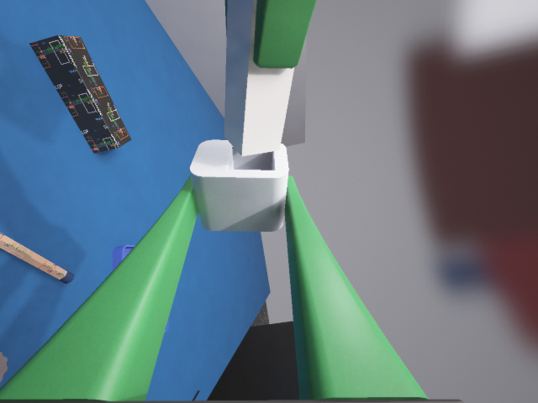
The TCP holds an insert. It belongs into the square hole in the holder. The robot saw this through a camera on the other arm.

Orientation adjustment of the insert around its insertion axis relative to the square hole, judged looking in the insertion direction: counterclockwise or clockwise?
clockwise

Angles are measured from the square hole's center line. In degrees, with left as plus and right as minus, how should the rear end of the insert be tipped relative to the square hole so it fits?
+5.9°

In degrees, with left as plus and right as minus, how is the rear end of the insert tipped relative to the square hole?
-5.9°

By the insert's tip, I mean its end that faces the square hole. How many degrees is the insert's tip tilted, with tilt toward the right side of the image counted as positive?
-5.9°
